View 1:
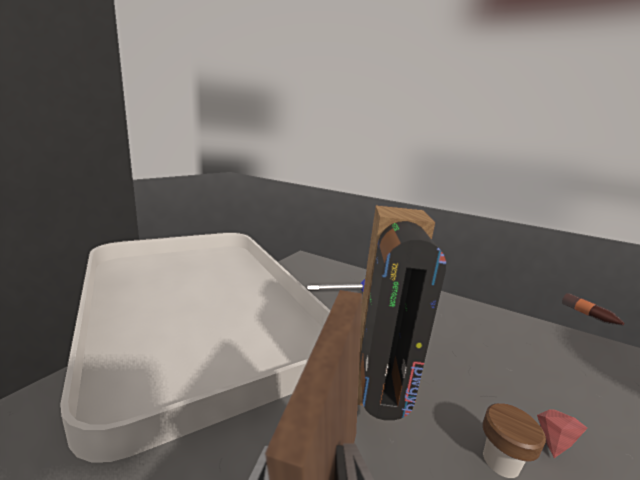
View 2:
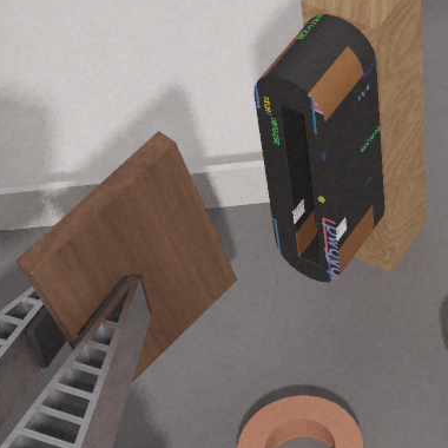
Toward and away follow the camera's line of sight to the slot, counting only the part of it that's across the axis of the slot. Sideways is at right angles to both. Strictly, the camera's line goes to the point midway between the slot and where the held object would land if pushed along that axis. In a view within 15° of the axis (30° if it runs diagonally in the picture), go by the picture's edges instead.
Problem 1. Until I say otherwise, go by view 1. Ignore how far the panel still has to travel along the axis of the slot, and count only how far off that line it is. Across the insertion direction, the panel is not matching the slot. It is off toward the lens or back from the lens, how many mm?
Toward the lens, 5.2 mm.
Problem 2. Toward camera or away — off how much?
5.2 mm toward the camera.
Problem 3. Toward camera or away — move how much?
5.2 mm away from the camera.
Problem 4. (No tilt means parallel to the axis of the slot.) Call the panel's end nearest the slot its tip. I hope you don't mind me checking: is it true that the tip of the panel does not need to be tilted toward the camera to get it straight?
Yes
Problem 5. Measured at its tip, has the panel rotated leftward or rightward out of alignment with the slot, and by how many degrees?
Rightward, 14°
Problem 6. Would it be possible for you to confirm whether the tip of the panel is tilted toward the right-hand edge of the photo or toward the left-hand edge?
It is tilted toward the right-hand edge.
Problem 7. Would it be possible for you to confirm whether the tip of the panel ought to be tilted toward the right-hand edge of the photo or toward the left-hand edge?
It ought to be tilted toward the left-hand edge.
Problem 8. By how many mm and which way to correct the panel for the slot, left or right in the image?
19.9 mm right
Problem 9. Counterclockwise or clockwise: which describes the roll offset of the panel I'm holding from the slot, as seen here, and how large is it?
Counterclockwise, 5°.
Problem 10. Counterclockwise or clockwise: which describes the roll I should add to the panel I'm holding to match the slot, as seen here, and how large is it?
Clockwise, 5°.
